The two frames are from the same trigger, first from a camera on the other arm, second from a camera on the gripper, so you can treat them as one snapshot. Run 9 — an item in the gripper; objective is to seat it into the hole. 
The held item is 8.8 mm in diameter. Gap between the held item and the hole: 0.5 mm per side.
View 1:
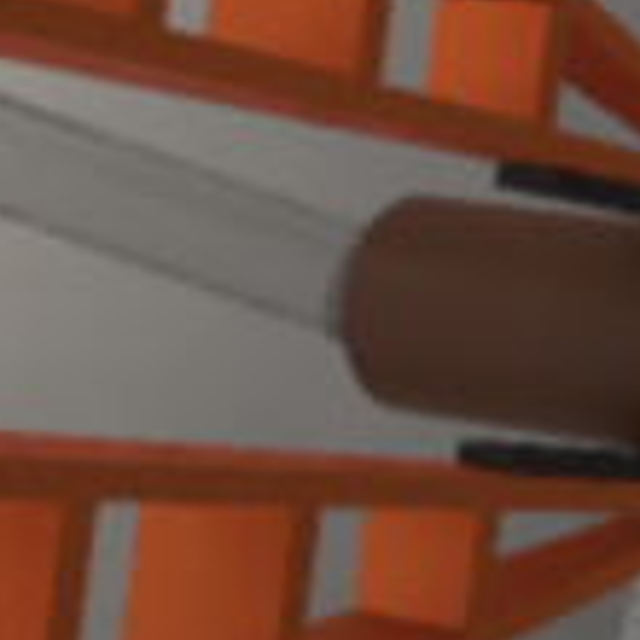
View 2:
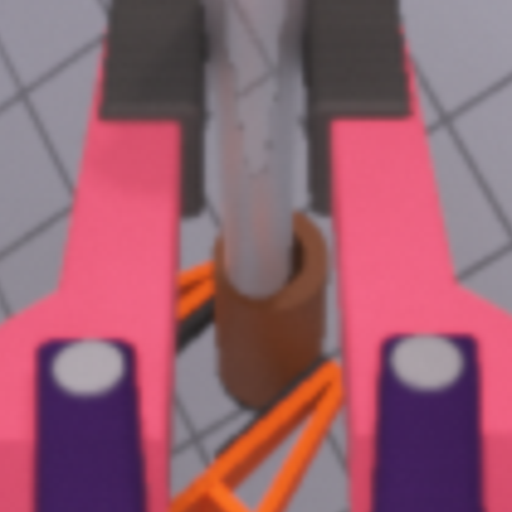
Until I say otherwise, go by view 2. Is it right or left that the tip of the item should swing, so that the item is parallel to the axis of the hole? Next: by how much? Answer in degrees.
0 degrees
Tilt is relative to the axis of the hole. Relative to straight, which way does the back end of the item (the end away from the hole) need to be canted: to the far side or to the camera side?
Far side
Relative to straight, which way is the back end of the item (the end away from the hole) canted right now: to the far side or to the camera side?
Camera side
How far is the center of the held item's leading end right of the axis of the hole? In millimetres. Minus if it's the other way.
-1.7
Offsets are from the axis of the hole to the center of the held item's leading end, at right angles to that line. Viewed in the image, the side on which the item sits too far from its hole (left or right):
Left
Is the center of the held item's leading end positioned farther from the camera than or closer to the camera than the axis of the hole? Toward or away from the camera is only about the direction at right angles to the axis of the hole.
Closer
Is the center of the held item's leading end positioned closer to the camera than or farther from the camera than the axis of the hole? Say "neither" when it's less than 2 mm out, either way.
Closer
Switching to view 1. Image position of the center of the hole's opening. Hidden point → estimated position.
(415, 303)
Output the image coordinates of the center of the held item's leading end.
(359, 286)
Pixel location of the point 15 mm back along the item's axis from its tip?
(183, 221)
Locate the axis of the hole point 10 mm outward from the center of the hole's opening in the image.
(308, 288)
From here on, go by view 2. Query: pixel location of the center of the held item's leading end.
(257, 264)
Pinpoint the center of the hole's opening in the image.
(270, 256)
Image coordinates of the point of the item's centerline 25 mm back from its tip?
(257, 221)
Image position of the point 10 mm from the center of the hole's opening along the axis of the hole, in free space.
(270, 220)
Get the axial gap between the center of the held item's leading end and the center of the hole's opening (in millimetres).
2.7
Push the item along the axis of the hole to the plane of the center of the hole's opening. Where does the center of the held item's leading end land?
(257, 274)
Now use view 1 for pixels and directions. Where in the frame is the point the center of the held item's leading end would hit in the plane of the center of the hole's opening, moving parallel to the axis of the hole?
(389, 290)
